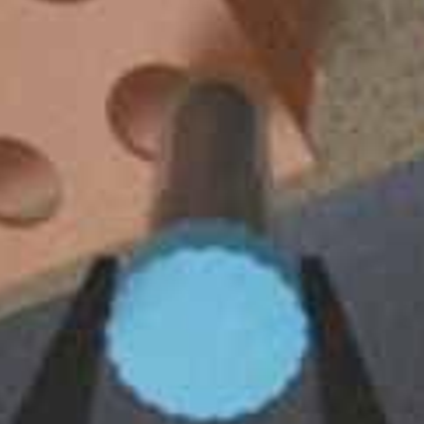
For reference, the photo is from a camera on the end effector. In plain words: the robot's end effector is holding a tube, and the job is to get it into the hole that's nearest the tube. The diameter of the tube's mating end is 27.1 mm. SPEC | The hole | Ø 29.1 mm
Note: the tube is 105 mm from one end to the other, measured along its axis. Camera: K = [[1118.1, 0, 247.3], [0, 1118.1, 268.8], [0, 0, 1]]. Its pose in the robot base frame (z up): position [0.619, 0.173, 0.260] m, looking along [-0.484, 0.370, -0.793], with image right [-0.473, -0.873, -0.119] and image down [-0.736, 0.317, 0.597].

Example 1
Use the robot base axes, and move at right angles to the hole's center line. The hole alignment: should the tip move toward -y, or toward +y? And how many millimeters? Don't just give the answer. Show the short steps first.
Move to the right ≈ -12.9 mm, along [-0.72, -0.69, 0.00]
Move away from the viewer ≈ 5.7 mm, along [-0.69, 0.72, 0.00]
y: -12.9 × -0.69 + 5.7 × 0.72 = 13.0 mm
=> +y, 13.0 mm

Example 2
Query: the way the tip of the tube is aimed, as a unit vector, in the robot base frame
[-0.08, 0.19, -0.98]

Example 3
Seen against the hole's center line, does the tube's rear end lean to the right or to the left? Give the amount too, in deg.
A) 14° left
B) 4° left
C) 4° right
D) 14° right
C

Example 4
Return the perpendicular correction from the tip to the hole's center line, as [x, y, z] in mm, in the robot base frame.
[5.3, 13.0, 0.0]

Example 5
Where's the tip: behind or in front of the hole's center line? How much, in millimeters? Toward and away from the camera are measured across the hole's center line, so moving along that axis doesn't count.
in front, 5.7 mm

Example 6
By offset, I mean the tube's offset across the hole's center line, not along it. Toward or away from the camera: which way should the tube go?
Away from the camera

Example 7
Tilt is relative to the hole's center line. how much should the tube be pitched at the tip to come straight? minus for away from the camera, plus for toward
+11°

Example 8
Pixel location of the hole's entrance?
[163, 116]

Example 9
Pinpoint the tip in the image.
[215, 121]

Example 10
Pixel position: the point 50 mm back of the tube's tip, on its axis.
[212, 203]

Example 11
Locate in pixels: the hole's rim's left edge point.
[109, 98]

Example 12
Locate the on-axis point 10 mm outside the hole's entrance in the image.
[156, 135]

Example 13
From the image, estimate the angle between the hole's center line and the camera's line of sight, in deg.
31°

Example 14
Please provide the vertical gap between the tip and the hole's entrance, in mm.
3.9 mm

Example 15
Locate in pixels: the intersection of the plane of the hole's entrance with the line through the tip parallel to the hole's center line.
[217, 114]

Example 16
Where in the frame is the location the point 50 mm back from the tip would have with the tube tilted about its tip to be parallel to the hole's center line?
[182, 235]
